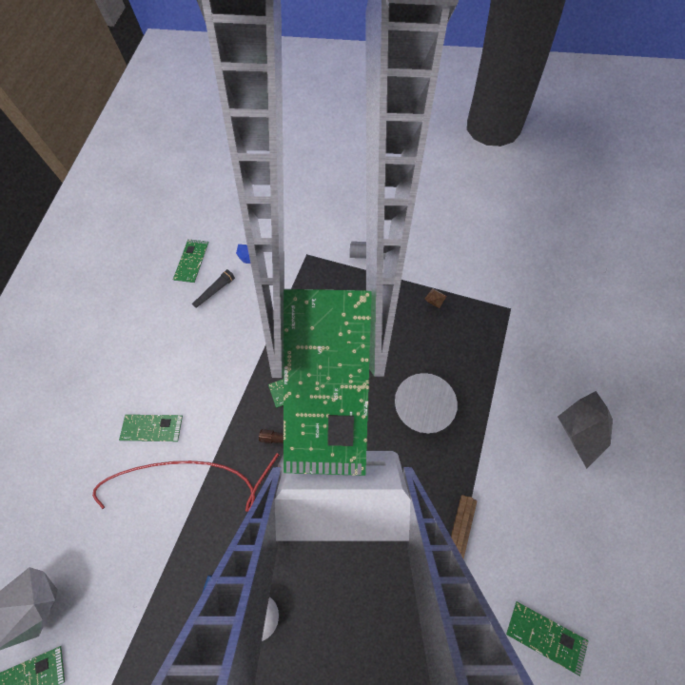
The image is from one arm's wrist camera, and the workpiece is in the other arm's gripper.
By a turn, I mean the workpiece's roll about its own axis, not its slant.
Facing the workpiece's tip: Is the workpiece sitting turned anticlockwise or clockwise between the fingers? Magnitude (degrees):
5 degrees anticlockwise
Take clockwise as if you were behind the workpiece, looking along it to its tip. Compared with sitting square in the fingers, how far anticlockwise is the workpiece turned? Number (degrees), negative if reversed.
-5
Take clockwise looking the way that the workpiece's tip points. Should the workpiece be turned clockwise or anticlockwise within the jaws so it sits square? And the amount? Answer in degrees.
5 degrees anticlockwise
